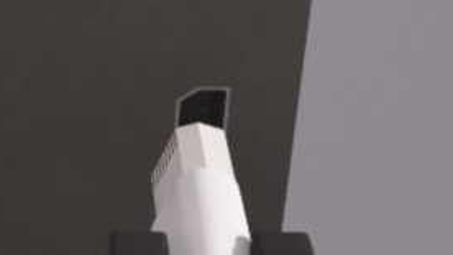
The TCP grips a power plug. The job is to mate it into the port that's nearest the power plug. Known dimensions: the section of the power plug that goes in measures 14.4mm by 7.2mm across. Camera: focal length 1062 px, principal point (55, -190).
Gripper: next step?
Turn the power plug 19 degrees anticlockwise, as seen from its tail end. Shift the power plug 3.8 mm to the right and 6.0 mm further from the camera. Then guide it straight in.
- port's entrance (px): (200, 126)
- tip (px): (184, 157)
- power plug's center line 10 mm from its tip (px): (191, 203)
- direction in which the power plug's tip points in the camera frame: [0.00, -0.38, 0.92]
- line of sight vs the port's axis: 39 degrees
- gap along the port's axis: 14.0 mm
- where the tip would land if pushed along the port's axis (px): (173, 102)
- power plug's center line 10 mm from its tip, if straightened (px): (193, 202)
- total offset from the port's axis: 7.1 mm
